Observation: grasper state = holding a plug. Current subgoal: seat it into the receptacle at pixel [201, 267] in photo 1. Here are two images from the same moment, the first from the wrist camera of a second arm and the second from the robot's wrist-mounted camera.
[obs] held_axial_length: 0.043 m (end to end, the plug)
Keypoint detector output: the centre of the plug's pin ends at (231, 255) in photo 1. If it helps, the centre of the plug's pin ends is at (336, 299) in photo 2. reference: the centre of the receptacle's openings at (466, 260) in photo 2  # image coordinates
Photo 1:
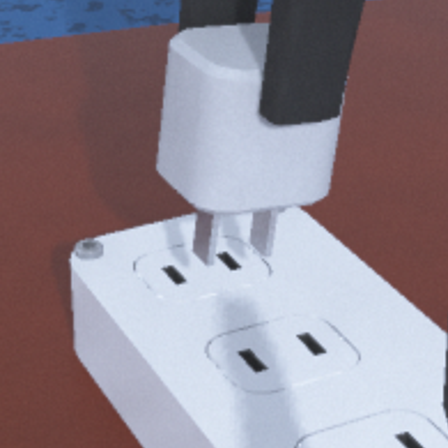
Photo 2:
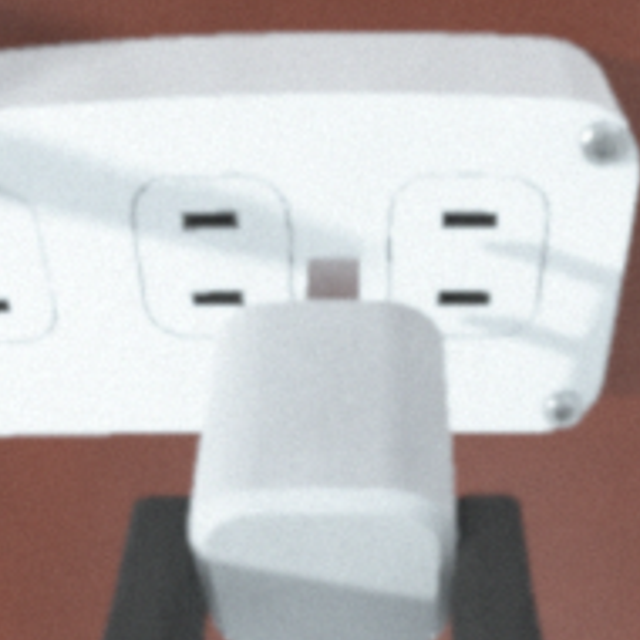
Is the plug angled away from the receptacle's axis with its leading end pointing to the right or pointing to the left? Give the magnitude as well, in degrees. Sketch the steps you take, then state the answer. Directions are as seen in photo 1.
Leading end at (231, 255)
30 mm back along its center line: (250, 112)
If it were straight, that would be at (232, 115)
The difference has a component of 18.1 px to the right
At about 5.43 px/mm, that's 18.1 / 5.43 = 3.3 mm
Its rear end leans asin(3.3 / 30) = 6° that way, so its leading end points to the left
So: 6° left

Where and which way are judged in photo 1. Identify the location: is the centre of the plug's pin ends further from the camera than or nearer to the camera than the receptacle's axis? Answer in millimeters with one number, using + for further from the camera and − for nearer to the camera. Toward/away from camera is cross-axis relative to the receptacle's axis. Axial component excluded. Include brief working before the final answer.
Photo 1: leading end at (231, 255), receptacle at (201, 267)
Photo 2: leading end at (336, 299), receptacle at (466, 260)
Let g be the gap along the axis, d the offset away from photo 1's camera, and s the offset to the right in photo 1
s ≈ 6.0 mm
In photo 1 it looks 2.4 mm out along the axis: 0.86 g + 0.52 d - 0.01 s = 2.4
In photo 2 it looks -16.7 mm across the axis (right is positive): 0.8 d - 0.6 s = -16.7
Solving: g = 12.8 mm, d = -16.4 mm
So: -16.4

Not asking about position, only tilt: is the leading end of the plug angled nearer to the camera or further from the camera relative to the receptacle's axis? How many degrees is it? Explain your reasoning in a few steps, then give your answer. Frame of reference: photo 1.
If it were straight, the plug would be seen about 59° from end-on
It's seen about 63° from end-on
Its rear end leans 63 - 59 = 4° further from the camera, so its leading end points nearer to the camera
So: 4° nearer
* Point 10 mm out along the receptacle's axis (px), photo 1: (201, 226)
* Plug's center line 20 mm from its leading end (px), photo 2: (331, 418)
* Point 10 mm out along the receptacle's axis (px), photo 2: (472, 301)
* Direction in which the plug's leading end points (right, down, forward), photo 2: [0.00, -0.82, 0.58]
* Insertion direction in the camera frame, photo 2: [0.00, -0.74, 0.67]
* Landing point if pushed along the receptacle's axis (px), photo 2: (338, 246)
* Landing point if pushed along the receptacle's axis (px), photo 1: (231, 310)

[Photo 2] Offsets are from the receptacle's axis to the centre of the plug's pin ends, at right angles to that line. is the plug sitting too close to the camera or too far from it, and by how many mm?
too close to the camera, 3.1 mm
